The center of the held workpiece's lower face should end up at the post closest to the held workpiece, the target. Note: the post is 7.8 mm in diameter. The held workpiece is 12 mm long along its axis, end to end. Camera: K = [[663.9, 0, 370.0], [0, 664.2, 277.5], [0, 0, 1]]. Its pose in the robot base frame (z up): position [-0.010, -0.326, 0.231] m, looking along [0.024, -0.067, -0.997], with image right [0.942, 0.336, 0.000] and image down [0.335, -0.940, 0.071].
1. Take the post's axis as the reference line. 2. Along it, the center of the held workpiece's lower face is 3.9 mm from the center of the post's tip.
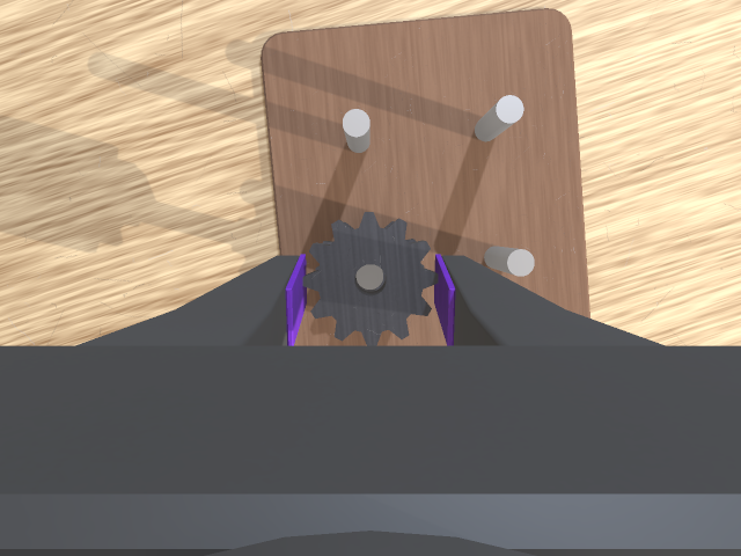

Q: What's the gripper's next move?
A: It's lined up and straight, so slide it straight on.
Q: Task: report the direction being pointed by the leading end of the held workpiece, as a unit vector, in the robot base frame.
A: [0.00, 0.00, -1.00]
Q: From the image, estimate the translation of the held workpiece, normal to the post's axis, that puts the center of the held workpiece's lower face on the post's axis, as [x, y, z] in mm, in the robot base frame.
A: [-0.2, -0.1, 0.0]
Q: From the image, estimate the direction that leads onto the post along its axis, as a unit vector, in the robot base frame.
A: [0.00, 0.00, -1.00]
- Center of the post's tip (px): (369, 276)
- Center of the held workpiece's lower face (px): (370, 276)
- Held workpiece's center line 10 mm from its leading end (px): (370, 279)
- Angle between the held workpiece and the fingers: 11 degrees
